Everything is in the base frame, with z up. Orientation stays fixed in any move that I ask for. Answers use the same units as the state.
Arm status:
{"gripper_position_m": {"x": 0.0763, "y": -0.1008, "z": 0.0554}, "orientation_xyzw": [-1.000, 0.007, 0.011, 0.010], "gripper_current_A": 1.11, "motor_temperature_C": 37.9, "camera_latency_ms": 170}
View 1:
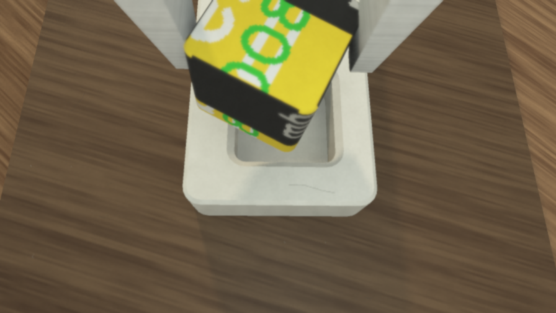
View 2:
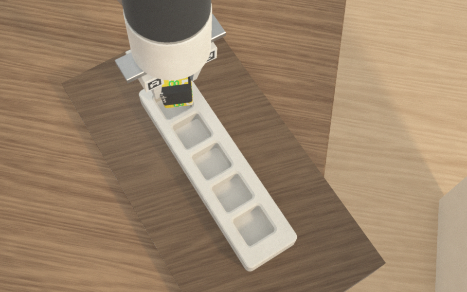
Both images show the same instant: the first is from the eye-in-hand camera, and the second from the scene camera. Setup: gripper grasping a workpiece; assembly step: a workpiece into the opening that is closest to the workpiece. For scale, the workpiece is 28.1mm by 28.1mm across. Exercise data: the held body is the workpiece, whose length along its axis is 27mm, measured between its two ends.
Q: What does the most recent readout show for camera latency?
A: 170 ms
